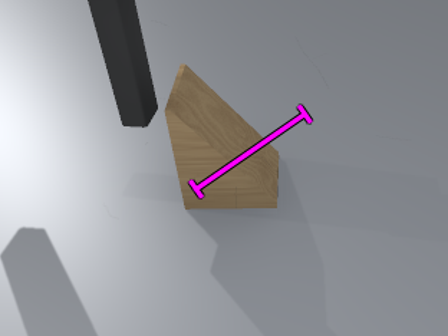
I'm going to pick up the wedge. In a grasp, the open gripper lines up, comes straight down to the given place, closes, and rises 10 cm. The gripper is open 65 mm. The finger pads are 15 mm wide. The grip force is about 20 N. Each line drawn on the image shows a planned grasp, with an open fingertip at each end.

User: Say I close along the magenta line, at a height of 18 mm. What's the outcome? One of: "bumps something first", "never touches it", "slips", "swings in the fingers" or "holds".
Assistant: slips
